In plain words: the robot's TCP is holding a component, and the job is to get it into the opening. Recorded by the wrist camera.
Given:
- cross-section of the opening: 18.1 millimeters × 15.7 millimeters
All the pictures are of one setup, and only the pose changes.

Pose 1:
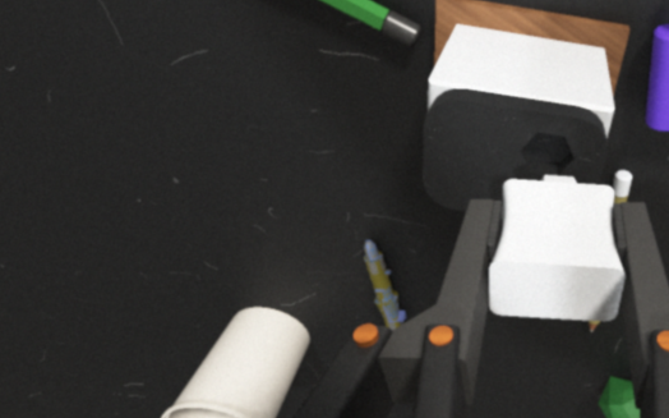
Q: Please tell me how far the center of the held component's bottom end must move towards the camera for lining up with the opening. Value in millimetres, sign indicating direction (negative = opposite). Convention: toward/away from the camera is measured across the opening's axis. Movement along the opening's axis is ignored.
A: 4.9
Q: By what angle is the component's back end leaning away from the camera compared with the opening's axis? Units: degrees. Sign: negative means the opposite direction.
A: 0.0

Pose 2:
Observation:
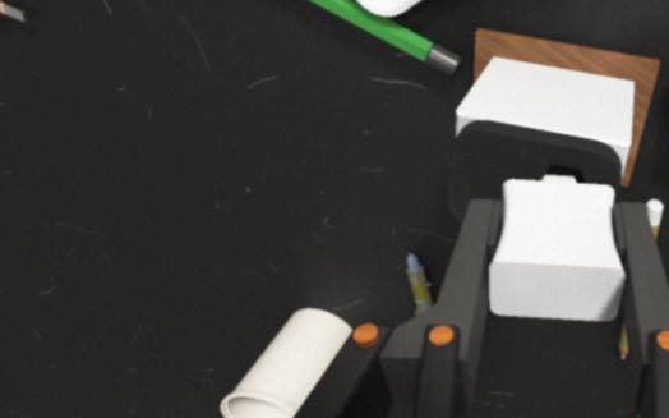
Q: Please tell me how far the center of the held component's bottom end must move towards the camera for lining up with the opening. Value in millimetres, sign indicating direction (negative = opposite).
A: -6.5
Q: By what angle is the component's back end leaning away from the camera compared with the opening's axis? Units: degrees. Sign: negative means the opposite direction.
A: 0.3

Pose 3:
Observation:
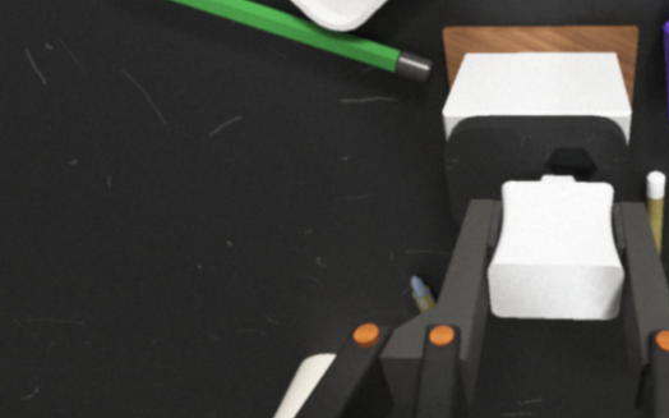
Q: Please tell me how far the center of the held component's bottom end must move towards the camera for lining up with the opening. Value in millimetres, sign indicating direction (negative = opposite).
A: 2.8
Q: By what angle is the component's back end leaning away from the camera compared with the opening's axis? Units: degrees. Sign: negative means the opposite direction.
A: 1.3

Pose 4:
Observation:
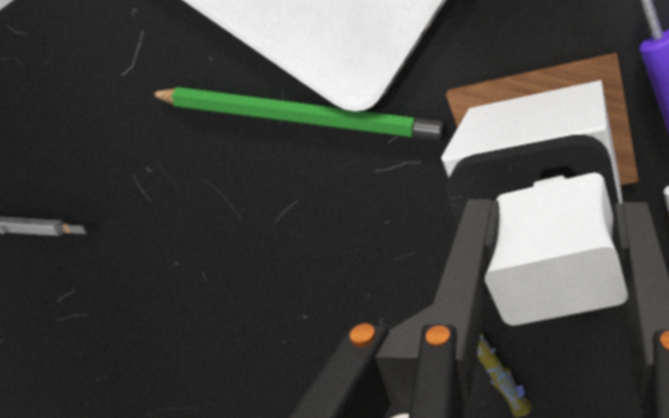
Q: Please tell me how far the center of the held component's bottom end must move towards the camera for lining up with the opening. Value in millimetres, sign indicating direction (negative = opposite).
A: -6.2
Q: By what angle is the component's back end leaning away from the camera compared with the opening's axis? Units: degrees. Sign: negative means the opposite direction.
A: 3.6

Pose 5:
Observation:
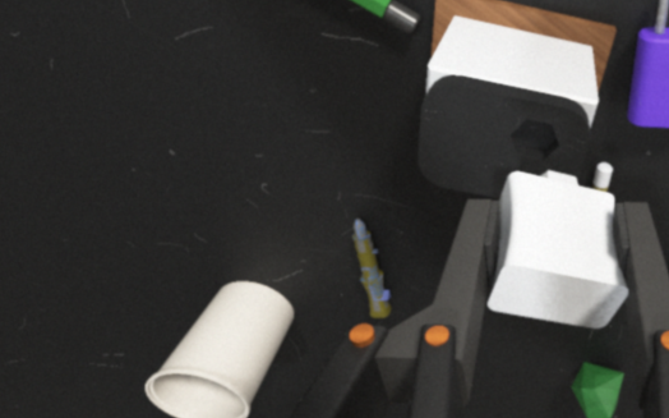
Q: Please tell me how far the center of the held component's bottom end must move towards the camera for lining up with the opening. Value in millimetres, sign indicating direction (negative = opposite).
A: -0.8
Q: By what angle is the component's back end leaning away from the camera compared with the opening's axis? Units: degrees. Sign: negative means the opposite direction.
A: 6.0

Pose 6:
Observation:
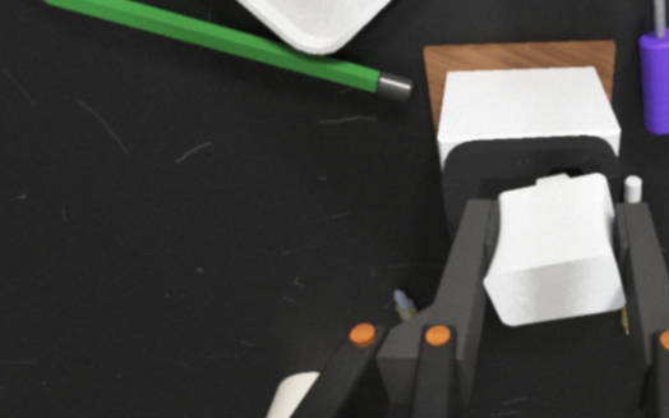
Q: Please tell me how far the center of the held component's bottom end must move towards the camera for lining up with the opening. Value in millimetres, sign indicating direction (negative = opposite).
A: -6.6

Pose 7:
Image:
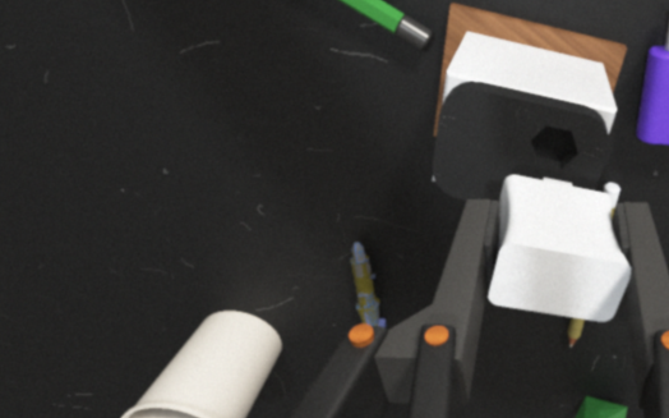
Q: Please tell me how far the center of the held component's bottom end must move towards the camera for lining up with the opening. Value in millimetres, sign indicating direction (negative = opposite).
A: 4.6
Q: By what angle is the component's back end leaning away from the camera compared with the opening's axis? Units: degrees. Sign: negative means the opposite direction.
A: -1.3

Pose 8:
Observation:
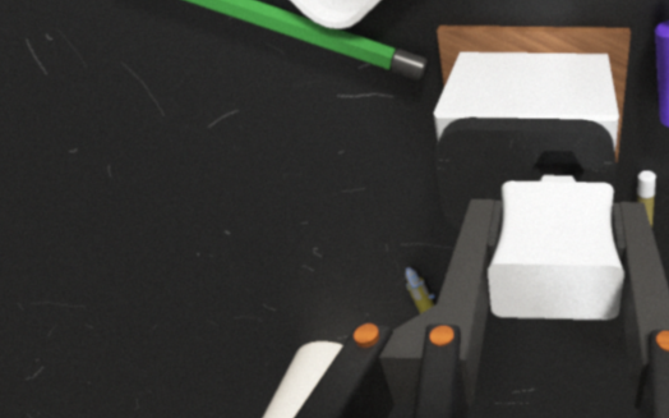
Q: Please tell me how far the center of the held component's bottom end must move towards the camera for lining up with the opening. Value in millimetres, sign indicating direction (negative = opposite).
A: 0.0
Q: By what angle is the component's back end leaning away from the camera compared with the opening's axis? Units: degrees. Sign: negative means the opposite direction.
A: 0.0
